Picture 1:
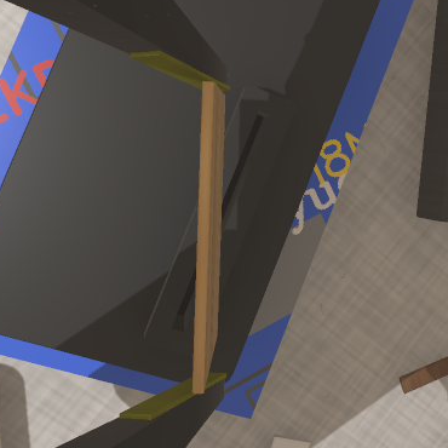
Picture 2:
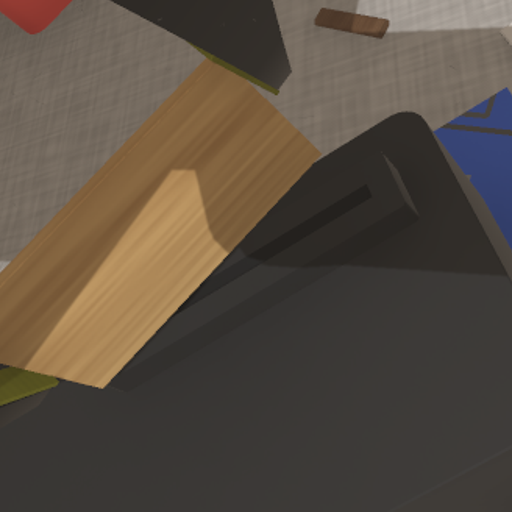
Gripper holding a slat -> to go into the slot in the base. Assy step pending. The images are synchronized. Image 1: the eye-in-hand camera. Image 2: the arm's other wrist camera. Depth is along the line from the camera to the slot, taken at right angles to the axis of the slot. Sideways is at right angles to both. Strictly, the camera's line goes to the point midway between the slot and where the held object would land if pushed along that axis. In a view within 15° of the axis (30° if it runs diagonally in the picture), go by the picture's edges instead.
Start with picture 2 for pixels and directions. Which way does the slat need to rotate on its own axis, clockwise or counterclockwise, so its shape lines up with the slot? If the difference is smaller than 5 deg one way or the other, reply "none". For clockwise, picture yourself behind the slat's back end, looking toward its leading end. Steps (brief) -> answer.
Across its leading end, its midline runs from (102, 383) to (317, 152)
Matched to the slot, that would run from (85, 340) to (343, 189)
So it's rolled about 20° counterclockwise
Answer: clockwise
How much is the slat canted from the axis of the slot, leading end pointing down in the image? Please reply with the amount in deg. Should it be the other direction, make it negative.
-2
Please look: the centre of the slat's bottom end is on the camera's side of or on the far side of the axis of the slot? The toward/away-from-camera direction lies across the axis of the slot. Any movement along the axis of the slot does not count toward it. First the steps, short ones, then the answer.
Leading end at (211, 266), slot at (240, 268)
Gap along the axis ≈ 9.5 mm
Pushed straight in, it lands at (236, 282)
Its miss has a component of 4.4 px towards the camera
Scale that way ≈ 3.46 px/mm
Offset = 4.4 / 3.46 = 1.3 mm
Answer: camera's side
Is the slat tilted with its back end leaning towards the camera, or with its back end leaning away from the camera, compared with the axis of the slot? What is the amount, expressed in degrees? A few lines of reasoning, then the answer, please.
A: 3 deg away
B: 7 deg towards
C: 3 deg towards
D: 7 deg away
If it were straight, the slat would be seen about 43° from end-on
It's seen about 36° from end-on
Its back end leans 43 - 36 = 7° towards the camera, so its leading end points away from the camera
Answer: B
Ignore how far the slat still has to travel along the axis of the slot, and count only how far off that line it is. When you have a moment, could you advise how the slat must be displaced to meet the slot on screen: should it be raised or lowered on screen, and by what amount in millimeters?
Raised, 3.0 mm
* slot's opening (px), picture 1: (221, 220)
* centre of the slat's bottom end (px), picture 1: (217, 215)
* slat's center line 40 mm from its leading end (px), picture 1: (203, 237)
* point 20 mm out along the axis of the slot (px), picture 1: (226, 230)
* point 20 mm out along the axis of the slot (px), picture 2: (186, 232)
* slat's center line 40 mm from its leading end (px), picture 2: (87, 199)
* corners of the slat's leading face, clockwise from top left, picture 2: (314, 149), (321, 155), (105, 387), (99, 378)
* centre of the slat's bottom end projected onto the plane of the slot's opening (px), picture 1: (215, 211)
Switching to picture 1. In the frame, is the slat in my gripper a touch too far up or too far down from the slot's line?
up
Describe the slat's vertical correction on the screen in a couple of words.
Move it down
